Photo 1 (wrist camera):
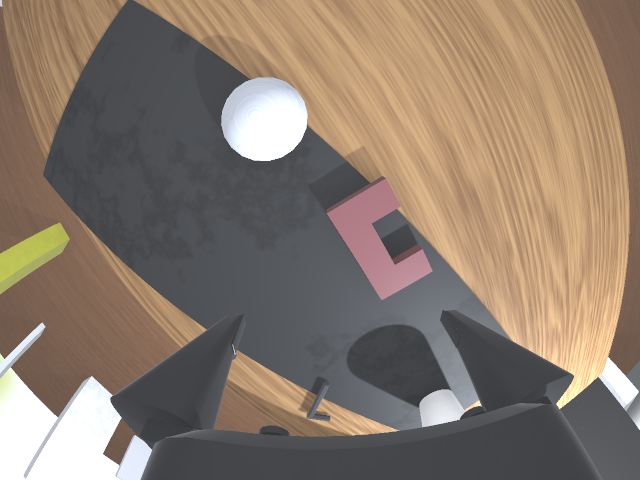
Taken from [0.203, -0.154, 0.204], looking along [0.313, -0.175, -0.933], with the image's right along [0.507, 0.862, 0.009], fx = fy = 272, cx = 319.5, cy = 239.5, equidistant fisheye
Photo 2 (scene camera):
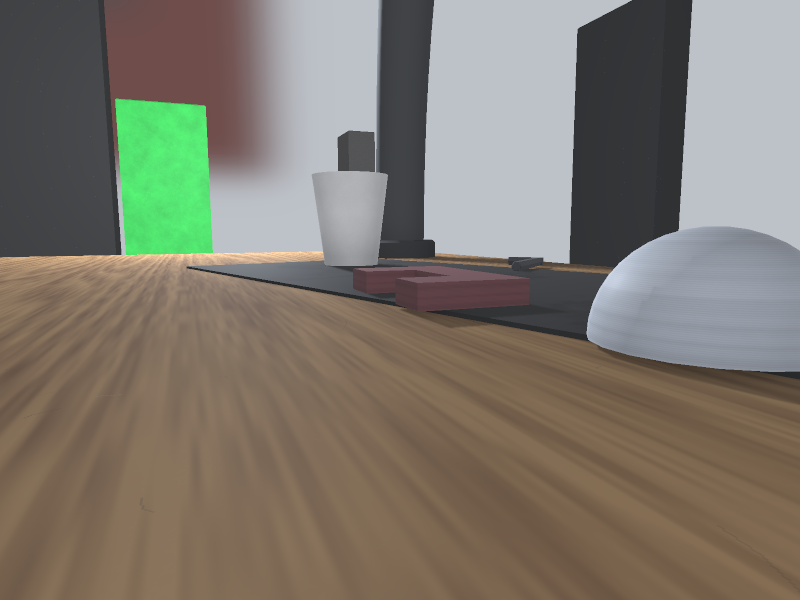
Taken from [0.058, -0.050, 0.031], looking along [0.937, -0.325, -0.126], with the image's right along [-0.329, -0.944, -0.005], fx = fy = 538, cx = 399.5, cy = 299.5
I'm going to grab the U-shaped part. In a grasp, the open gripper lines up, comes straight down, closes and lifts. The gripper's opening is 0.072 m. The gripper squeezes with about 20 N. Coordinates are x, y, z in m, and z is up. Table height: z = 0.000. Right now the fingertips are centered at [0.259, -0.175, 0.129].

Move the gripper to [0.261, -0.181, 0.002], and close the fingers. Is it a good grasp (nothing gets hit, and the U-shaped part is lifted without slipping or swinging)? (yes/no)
no

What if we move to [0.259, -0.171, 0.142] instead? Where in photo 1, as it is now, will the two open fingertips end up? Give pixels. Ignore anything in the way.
[246, 340] and [466, 332]

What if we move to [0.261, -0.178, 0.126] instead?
[242, 320] and [433, 317]

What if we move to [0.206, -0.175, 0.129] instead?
[151, 194] and [383, 188]

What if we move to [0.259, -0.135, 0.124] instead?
[344, 261] and [517, 257]

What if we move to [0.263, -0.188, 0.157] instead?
[203, 393] and [438, 391]

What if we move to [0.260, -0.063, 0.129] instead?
[525, 167] and [615, 188]

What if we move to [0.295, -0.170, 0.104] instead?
[311, 334] and [450, 326]
